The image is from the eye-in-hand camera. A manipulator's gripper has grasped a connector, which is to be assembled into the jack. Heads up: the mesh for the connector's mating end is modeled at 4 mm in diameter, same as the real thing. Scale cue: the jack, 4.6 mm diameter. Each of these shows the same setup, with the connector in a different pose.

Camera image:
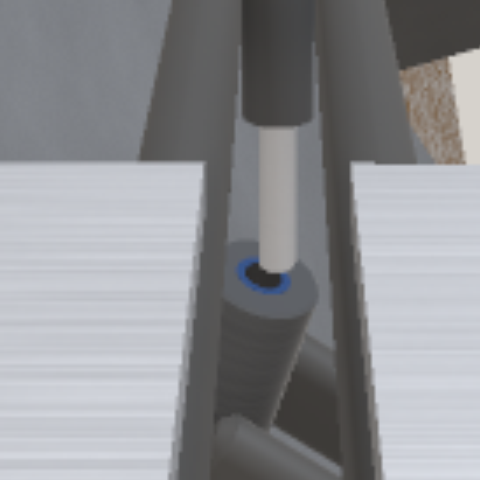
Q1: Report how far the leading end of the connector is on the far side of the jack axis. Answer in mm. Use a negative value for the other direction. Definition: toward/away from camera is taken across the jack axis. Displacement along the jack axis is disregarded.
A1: -8.8

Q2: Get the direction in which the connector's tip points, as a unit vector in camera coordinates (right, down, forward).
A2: [-0.01, 0.98, 0.22]

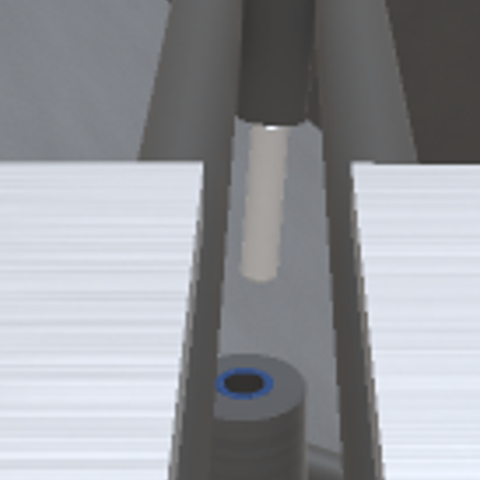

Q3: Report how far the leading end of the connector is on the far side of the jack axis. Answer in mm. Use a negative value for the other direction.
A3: 0.1

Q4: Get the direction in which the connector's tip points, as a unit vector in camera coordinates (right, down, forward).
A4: [-0.08, 0.99, 0.10]

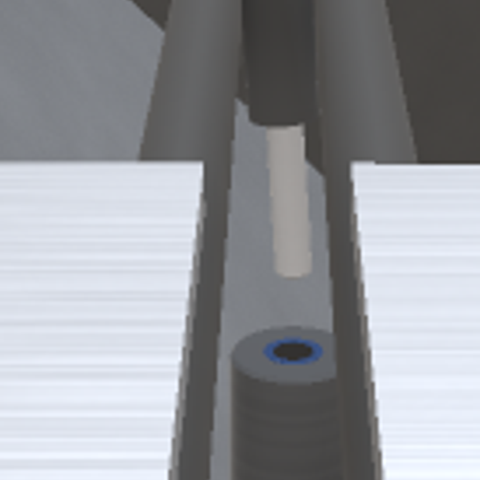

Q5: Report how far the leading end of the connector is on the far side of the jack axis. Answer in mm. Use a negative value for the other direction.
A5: 1.1

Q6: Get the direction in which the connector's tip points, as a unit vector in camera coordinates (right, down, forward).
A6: [0.06, 0.99, 0.15]

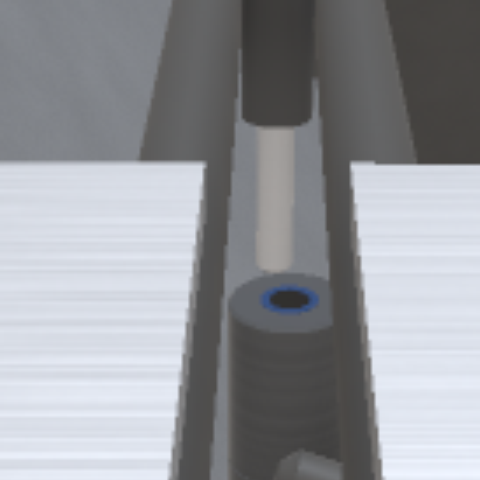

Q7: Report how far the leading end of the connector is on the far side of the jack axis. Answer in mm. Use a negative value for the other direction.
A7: -1.0

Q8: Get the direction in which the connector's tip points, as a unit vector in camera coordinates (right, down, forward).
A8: [-0.02, 0.98, 0.22]

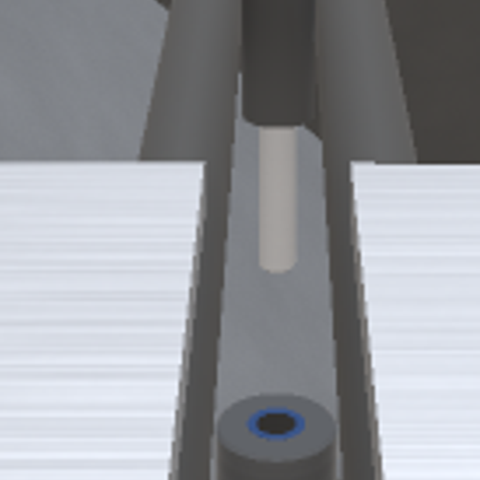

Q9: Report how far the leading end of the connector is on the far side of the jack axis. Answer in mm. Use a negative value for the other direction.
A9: 0.0

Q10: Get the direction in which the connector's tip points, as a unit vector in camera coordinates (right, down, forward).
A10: [-0.01, 0.98, 0.22]

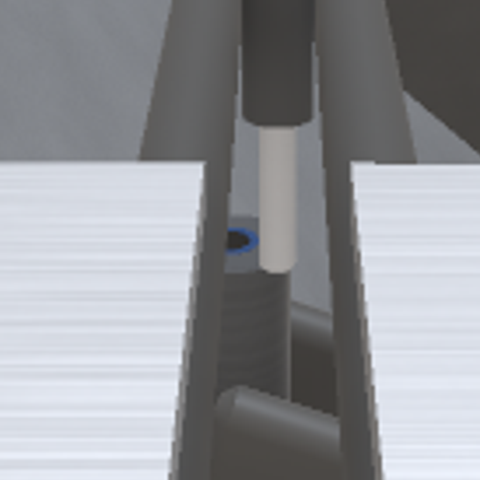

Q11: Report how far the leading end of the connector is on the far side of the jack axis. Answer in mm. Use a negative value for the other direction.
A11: -8.0

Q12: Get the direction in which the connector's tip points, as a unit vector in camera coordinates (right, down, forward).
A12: [-0.01, 0.98, 0.22]

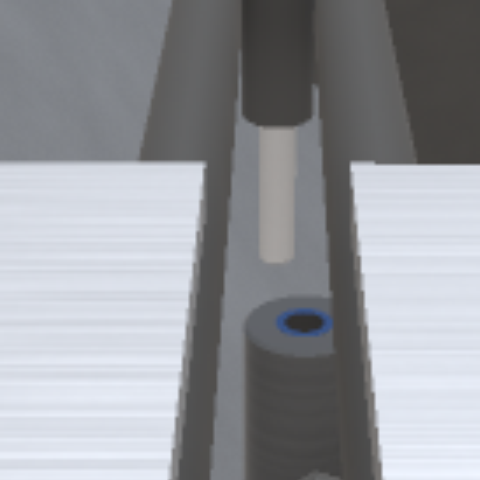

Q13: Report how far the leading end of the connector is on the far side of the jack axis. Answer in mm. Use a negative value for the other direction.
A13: -0.1

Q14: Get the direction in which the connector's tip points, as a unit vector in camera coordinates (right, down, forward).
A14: [-0.01, 0.96, 0.30]

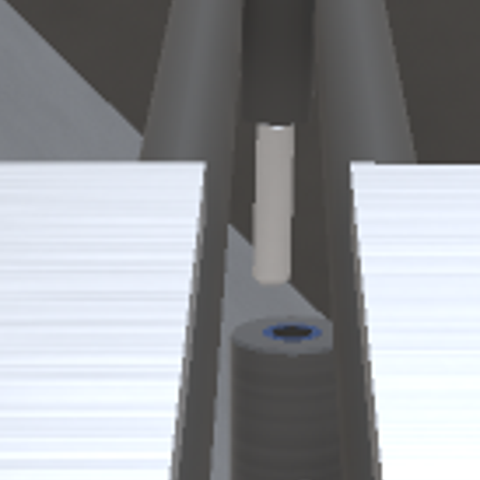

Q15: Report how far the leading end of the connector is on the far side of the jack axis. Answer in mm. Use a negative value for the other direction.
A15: -5.0

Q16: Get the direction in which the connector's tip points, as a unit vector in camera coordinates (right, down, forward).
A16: [-0.03, 1.00, 0.07]
